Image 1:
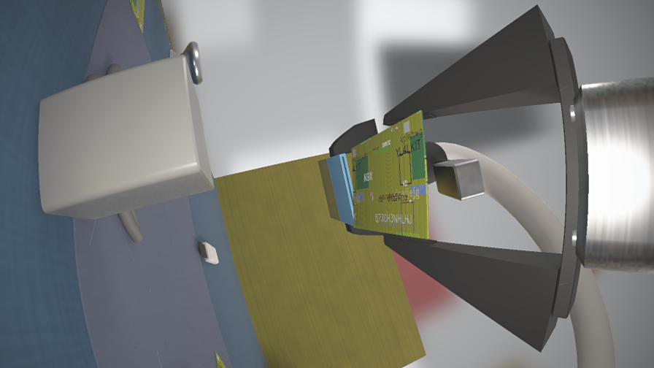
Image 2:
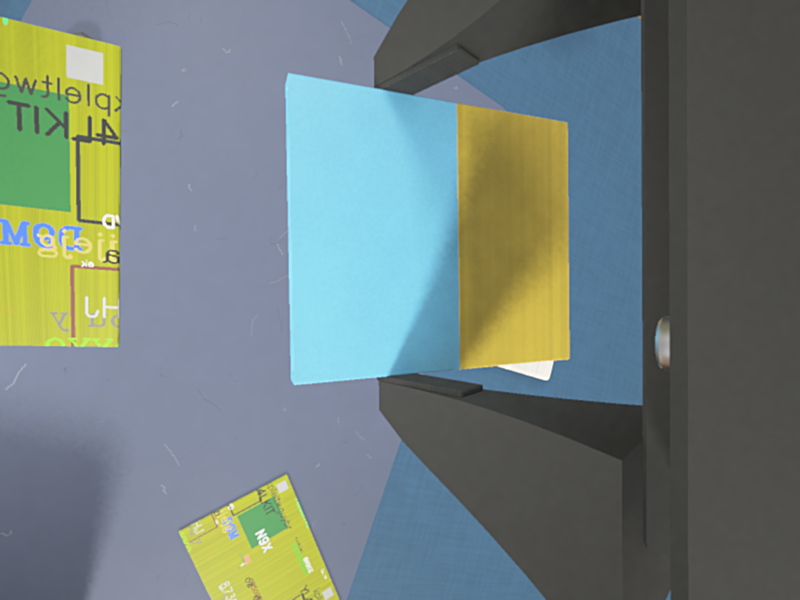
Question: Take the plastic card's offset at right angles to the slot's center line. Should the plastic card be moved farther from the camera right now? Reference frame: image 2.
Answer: No
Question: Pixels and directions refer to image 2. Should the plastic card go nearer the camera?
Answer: Yes
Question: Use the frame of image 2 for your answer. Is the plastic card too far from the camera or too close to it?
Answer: Too far from the camera, by 8.8 mm.
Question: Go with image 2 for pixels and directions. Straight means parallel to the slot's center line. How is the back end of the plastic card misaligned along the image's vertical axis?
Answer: Tilted up
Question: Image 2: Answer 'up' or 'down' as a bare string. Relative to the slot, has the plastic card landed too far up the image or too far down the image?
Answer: up
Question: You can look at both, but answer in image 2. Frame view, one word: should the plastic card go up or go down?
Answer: down
